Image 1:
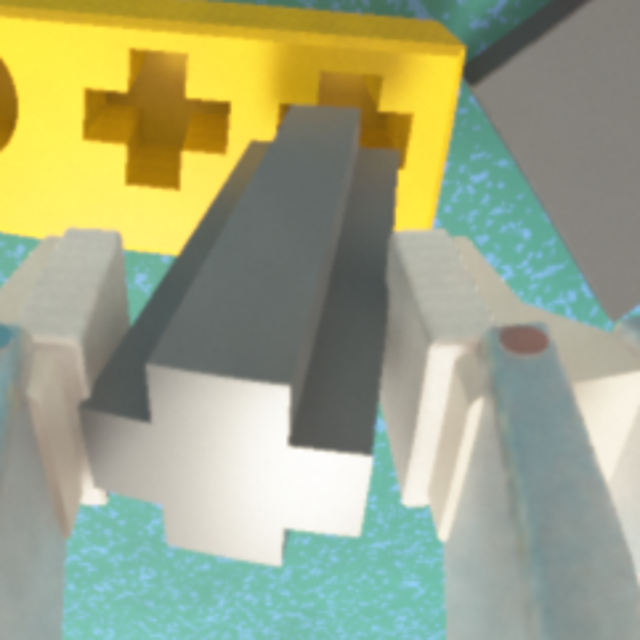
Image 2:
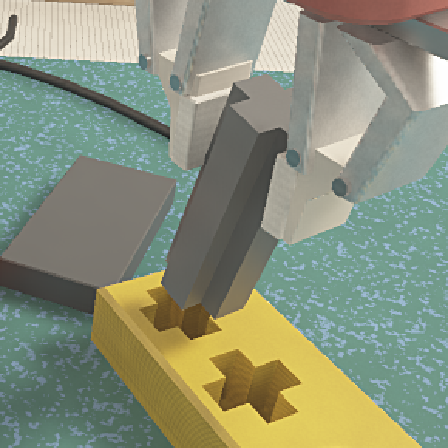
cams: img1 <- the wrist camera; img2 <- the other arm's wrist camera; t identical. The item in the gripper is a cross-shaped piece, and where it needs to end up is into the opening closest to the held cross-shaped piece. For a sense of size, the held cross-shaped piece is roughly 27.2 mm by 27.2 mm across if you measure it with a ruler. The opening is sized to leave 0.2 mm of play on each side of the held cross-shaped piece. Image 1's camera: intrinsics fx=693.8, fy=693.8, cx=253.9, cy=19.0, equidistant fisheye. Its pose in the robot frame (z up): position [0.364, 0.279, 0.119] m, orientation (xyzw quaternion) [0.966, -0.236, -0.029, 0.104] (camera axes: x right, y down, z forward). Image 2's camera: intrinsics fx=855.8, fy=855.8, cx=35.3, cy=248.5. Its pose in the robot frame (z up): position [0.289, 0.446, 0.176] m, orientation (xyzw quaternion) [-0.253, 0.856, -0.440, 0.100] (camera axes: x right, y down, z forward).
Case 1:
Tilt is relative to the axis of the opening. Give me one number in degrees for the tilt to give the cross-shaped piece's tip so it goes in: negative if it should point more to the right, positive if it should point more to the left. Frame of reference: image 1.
+11°

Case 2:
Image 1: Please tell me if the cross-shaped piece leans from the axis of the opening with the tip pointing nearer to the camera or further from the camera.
Further

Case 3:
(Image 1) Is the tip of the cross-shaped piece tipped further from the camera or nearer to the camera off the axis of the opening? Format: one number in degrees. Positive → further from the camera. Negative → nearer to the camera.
+4

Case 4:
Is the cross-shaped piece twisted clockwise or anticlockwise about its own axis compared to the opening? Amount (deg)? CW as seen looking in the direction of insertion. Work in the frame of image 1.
5 degrees anticlockwise

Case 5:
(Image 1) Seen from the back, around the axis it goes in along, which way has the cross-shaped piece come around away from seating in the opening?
Counterclockwise
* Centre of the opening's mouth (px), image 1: (343, 137)
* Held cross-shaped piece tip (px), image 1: (323, 176)
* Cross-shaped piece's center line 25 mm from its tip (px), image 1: (302, 242)
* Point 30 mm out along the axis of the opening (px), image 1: (364, 206)
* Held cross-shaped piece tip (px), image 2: (203, 283)
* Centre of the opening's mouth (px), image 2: (183, 309)
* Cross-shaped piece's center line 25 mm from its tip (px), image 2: (227, 231)
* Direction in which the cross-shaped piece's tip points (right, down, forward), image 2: [-0.14, 0.67, 0.73]
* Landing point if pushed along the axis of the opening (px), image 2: (196, 317)
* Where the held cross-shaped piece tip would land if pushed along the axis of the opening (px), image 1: (317, 145)

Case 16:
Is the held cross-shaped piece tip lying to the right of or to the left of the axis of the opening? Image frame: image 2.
Right

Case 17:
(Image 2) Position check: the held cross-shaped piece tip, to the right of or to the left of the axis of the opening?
Right

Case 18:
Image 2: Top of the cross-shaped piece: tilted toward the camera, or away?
Toward

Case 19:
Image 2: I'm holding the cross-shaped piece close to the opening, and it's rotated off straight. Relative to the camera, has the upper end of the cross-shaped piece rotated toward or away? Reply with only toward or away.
toward

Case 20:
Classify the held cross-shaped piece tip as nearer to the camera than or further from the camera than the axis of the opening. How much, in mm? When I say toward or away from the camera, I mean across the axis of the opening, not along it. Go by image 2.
2.5 mm nearer
